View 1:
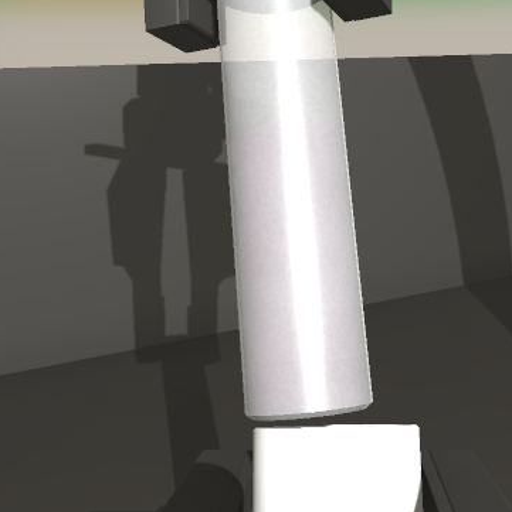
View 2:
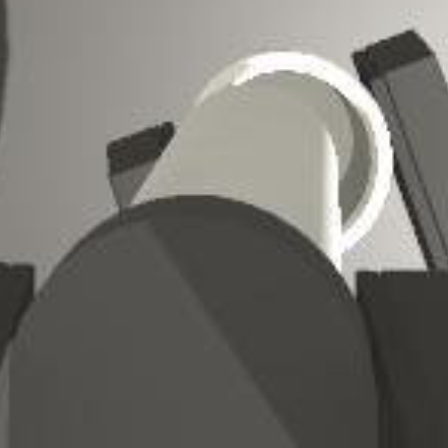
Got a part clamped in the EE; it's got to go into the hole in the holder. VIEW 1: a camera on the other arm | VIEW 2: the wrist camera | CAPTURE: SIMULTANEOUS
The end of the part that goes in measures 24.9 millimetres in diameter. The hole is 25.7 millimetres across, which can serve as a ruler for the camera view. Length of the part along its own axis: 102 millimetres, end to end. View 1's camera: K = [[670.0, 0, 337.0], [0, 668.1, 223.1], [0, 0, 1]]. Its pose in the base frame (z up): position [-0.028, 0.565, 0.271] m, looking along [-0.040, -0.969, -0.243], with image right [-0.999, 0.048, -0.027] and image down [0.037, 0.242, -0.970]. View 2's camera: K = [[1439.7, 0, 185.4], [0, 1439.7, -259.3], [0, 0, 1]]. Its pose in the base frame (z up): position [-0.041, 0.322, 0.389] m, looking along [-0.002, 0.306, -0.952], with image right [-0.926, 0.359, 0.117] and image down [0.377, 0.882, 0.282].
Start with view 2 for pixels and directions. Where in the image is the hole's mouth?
(286, 157)
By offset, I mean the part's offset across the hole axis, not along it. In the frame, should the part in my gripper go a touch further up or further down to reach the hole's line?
up
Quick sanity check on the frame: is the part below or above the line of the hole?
Below
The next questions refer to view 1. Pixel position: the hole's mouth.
(336, 426)
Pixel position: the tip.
(309, 412)
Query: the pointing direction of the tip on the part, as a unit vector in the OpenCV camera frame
[0.10, 0.98, -0.19]
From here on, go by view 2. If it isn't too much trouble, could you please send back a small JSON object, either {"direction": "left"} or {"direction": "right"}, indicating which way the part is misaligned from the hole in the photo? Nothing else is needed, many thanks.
{"direction": "left"}
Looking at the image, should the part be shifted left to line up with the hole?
No
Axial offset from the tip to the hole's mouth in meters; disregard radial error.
0.0026 m
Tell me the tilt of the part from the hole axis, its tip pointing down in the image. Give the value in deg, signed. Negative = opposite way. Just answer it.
-6
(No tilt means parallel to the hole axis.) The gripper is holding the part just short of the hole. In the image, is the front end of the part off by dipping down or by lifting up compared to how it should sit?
up
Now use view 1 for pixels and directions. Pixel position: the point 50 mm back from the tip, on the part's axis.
(288, 167)
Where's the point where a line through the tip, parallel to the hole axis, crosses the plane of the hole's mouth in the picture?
(309, 426)
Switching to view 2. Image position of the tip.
(253, 167)
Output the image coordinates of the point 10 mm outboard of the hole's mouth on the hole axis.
(287, 162)
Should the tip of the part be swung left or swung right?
It should be swung left.
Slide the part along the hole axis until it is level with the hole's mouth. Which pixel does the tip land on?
(253, 166)
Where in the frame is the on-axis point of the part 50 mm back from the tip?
(231, 249)
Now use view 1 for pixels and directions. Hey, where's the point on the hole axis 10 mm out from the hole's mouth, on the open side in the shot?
(335, 373)
